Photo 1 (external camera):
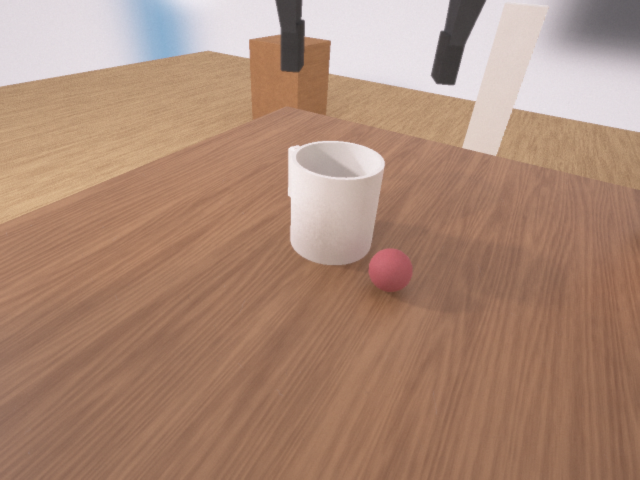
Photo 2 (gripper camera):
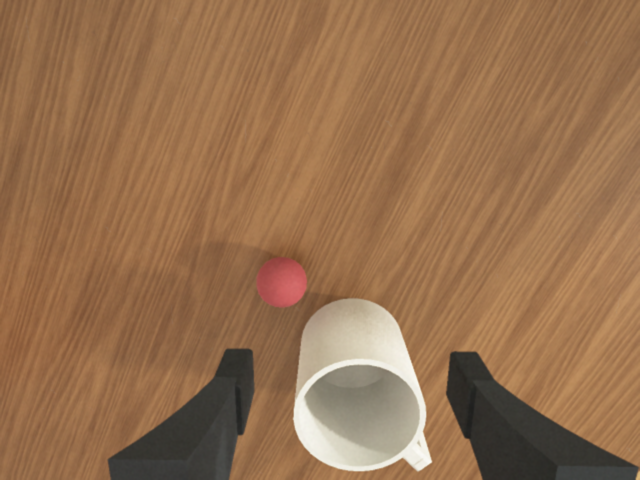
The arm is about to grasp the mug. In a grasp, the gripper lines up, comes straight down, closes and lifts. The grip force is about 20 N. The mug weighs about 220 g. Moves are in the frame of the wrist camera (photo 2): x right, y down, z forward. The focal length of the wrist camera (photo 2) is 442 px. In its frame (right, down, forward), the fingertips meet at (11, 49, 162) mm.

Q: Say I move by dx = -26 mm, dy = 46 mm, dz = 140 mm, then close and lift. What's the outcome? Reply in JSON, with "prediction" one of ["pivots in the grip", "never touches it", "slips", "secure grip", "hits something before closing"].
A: {"prediction": "secure grip"}

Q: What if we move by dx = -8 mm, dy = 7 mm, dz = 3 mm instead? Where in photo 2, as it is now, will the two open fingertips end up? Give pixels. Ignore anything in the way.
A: (232, 386) and (422, 389)

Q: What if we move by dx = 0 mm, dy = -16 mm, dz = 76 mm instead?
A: (275, 300) and (406, 301)
